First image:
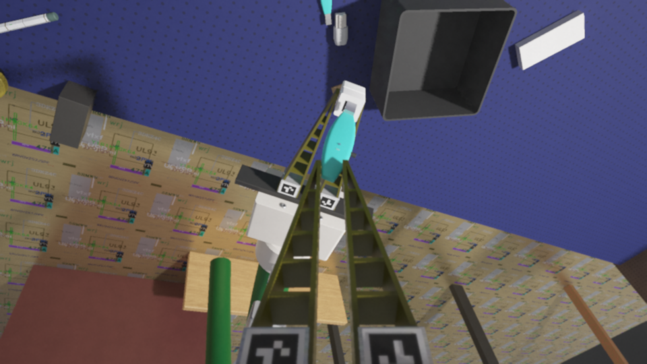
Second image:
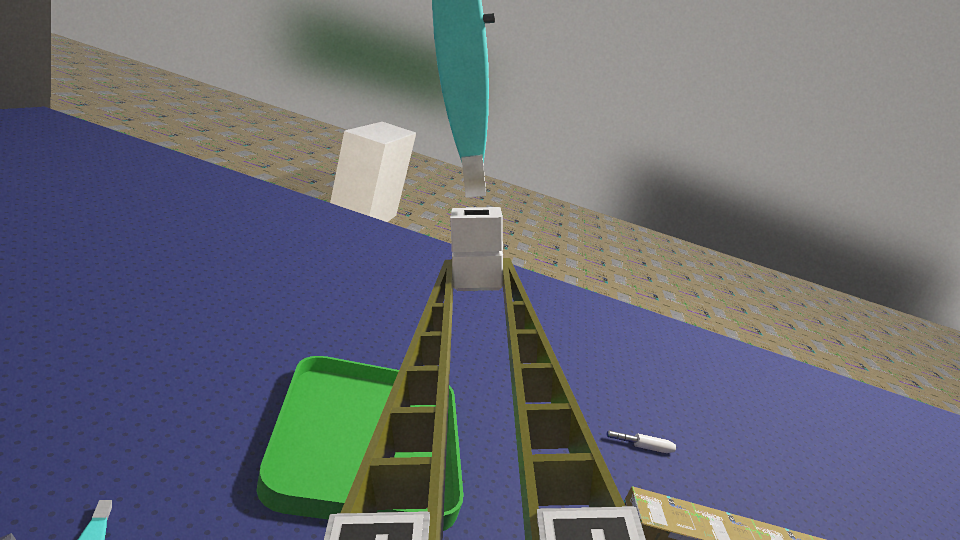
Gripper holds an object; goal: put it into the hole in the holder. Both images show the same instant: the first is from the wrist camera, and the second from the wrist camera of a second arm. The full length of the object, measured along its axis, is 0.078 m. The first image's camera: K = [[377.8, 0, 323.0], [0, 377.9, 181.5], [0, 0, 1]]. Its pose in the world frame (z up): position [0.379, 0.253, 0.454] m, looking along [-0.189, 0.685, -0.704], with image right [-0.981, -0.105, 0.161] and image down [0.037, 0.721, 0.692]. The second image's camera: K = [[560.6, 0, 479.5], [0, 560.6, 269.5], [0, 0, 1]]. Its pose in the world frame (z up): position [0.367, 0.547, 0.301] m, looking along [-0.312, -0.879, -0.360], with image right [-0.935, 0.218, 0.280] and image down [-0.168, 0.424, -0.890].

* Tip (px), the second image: [476, 194]
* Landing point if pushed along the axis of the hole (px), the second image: [476, 210]

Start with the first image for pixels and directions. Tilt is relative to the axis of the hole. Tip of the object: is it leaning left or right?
Right.

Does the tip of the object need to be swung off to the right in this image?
No.

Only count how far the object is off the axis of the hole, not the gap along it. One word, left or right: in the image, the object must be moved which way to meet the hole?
left

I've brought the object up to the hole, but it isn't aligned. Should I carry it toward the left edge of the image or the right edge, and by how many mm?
The left edge, 0.9 mm
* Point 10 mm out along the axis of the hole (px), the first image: [348, 114]

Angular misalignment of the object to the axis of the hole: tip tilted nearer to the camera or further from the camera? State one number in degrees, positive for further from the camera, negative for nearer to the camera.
-2.3
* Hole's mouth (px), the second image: [476, 212]
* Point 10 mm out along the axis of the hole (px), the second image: [475, 180]

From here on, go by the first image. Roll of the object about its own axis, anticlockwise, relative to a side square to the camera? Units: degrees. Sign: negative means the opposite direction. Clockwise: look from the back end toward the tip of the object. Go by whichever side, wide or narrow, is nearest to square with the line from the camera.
-6.1

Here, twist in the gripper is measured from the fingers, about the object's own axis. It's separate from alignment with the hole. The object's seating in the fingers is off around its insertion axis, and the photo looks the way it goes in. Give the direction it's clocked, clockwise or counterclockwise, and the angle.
clockwise, 21.1°

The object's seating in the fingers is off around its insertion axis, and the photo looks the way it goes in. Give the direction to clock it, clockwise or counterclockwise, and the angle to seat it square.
counterclockwise, 21.1°

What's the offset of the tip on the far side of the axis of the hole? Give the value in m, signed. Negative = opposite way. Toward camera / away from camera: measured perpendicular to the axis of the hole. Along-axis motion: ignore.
-0.0031

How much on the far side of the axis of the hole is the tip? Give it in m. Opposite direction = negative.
-0.0031
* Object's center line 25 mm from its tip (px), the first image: [344, 125]
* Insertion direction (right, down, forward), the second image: [0.02, 0.95, 0.30]
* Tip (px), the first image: [350, 106]
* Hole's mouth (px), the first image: [349, 107]
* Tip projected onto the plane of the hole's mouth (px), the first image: [350, 103]

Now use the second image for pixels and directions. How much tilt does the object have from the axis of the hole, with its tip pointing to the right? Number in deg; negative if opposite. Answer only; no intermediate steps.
+4.4

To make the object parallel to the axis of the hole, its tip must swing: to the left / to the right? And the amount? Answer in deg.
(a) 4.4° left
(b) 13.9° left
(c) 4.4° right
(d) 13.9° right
a
